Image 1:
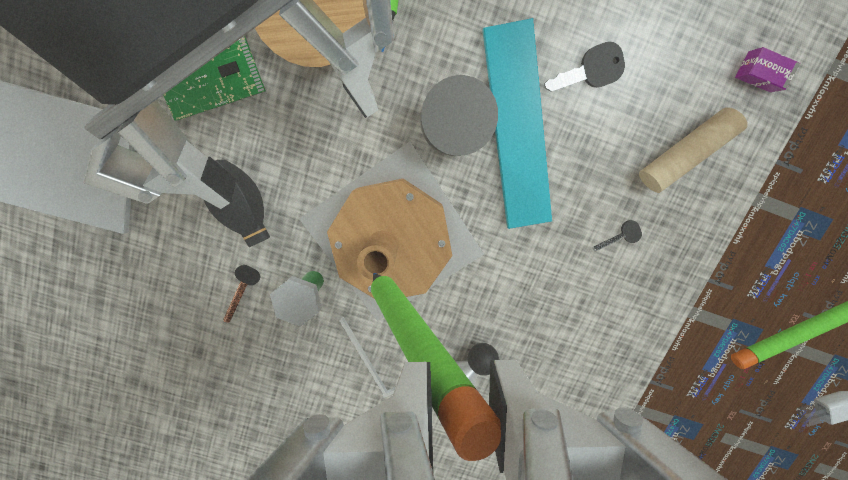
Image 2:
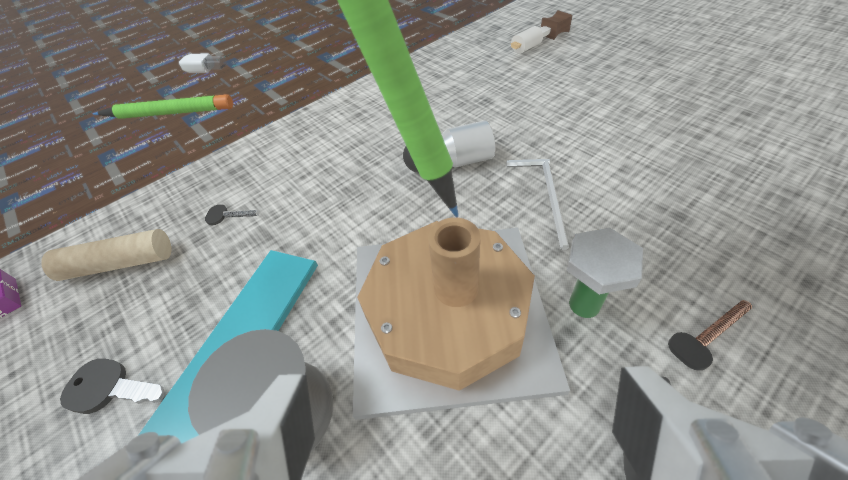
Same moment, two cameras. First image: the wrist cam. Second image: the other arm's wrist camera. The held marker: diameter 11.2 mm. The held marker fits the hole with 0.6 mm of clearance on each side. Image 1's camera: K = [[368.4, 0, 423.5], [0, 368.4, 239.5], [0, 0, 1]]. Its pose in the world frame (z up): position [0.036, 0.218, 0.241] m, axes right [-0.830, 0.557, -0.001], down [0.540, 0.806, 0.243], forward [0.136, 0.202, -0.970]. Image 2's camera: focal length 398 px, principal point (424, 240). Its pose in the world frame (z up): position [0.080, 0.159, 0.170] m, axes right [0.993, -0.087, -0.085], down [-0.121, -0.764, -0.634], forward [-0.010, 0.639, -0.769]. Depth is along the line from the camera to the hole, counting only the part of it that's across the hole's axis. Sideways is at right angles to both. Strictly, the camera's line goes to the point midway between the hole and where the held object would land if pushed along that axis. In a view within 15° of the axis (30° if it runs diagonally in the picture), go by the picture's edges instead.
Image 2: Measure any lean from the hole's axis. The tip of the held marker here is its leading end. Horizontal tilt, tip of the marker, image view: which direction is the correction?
Left
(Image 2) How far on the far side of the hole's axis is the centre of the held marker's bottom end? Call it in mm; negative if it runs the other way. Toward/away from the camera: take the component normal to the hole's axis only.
3
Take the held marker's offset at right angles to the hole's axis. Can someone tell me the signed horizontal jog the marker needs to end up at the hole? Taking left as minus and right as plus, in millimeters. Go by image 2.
-1 mm
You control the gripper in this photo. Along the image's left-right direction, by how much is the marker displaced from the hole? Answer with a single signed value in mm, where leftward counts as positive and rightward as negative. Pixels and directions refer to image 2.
-1 mm
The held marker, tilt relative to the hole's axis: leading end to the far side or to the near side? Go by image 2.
near side
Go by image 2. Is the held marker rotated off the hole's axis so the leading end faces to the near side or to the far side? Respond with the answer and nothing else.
near side
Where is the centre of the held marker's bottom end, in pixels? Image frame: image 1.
(374, 273)
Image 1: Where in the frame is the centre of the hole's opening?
(375, 263)
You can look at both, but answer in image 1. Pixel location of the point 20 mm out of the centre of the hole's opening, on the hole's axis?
(370, 276)
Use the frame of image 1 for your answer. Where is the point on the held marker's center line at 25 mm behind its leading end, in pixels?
(384, 290)
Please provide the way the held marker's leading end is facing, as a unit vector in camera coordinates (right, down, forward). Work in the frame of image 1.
[-0.31, -0.21, 0.93]
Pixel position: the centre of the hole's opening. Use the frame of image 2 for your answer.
(454, 236)
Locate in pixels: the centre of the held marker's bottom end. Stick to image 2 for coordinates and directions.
(457, 216)
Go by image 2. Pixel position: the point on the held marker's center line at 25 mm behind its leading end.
(432, 159)
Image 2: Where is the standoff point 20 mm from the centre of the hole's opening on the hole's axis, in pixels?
(452, 197)
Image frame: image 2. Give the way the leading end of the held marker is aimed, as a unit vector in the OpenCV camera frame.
[0.37, 0.69, 0.63]
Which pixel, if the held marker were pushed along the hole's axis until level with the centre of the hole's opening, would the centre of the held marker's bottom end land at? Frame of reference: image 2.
(457, 230)
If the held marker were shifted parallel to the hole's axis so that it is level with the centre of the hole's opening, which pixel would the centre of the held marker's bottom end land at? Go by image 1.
(376, 269)
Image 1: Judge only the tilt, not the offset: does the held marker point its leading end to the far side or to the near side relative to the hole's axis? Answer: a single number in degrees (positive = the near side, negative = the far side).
-8.7
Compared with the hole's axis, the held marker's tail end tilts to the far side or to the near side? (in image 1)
near side
